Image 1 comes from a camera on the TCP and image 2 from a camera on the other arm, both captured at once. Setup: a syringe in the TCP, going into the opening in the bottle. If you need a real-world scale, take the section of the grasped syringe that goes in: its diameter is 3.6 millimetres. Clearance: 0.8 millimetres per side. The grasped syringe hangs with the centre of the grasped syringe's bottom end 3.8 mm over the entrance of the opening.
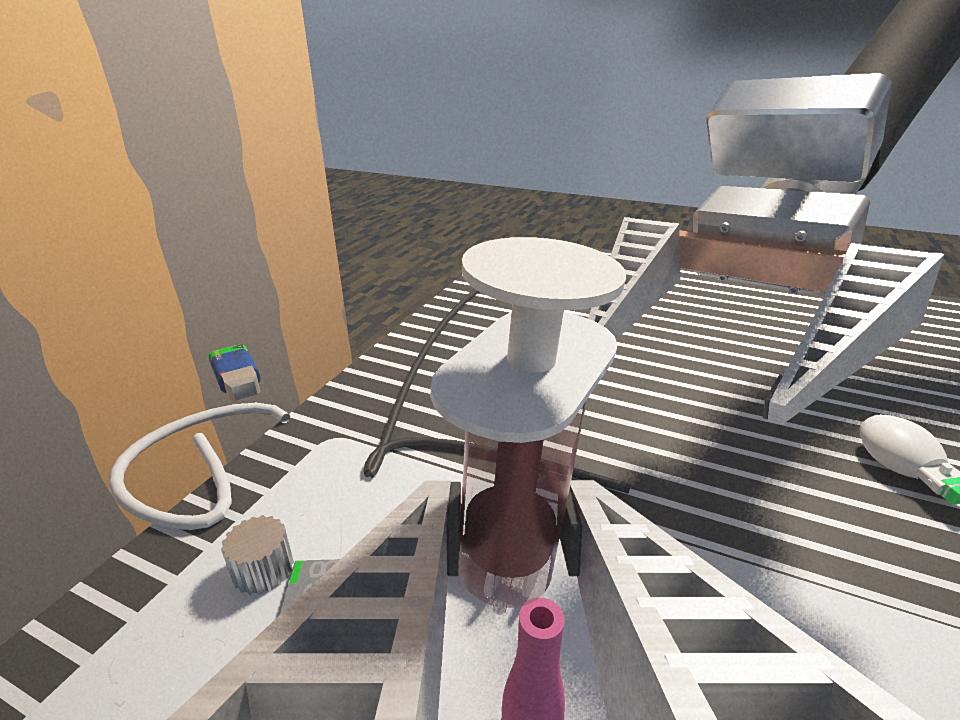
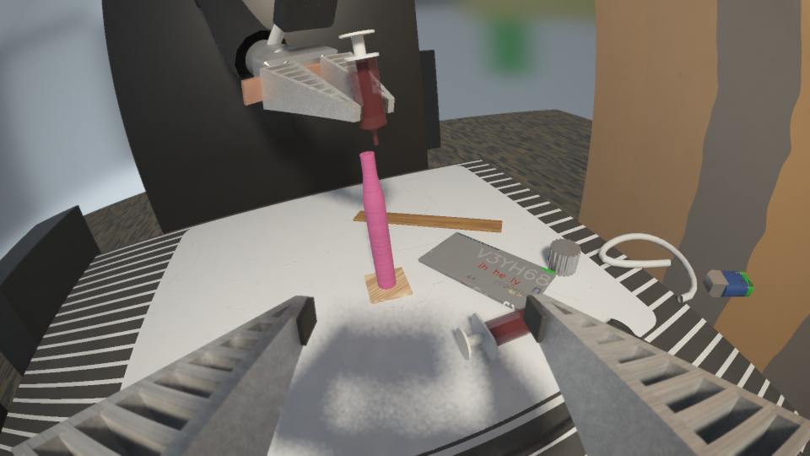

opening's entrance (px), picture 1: (541, 617)
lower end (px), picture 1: (499, 608)
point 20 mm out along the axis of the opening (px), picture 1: (547, 553)
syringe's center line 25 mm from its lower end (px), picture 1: (510, 524)
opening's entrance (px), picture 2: (366, 153)
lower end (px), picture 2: (376, 144)
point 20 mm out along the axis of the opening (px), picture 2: (362, 124)
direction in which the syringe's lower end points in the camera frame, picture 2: [0.14, 0.83, 0.55]
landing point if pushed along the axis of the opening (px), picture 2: (377, 149)
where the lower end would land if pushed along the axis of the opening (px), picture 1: (499, 619)
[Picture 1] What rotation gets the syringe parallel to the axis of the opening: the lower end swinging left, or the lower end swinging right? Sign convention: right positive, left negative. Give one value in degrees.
3
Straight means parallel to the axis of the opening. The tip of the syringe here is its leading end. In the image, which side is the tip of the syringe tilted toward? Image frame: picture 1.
Left
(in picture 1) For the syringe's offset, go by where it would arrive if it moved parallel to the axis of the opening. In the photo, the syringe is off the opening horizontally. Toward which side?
The left side
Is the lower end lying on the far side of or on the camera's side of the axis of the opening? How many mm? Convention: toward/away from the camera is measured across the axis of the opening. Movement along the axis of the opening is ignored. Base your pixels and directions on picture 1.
2 mm to the camera's side
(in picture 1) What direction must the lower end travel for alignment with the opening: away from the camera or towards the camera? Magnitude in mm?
2 mm away
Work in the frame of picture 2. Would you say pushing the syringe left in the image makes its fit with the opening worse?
No
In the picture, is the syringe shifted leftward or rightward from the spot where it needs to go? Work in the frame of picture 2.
It's shifted rightward.
